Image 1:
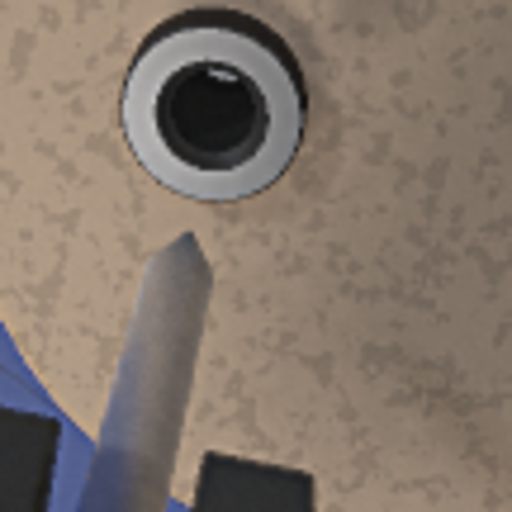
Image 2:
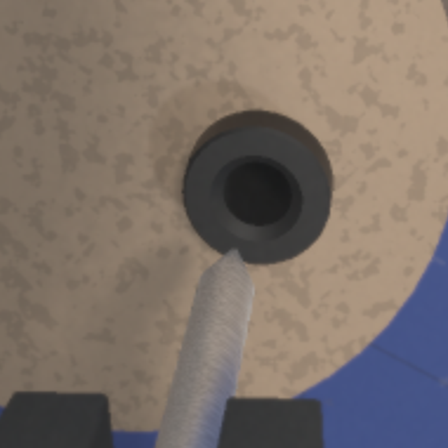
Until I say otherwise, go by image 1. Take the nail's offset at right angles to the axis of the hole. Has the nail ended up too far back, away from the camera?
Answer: Yes
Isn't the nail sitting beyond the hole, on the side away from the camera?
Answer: Yes
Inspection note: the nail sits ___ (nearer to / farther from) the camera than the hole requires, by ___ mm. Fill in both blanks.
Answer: Farther from, 3 mm
